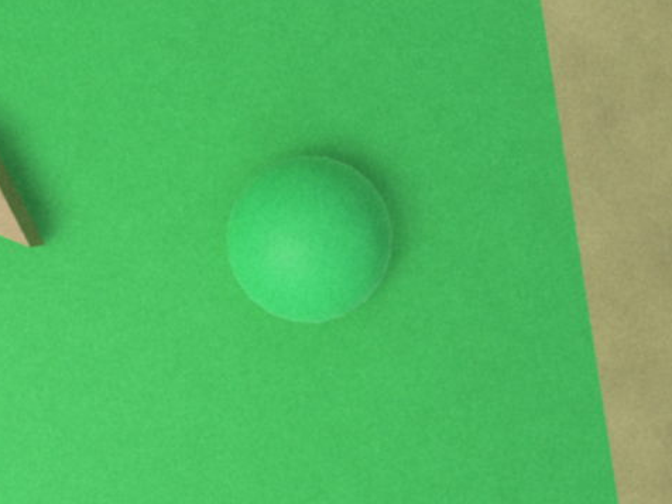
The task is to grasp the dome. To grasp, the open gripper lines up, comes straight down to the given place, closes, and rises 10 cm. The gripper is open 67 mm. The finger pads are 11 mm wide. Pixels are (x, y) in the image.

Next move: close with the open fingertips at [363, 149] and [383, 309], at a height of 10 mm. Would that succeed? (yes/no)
no
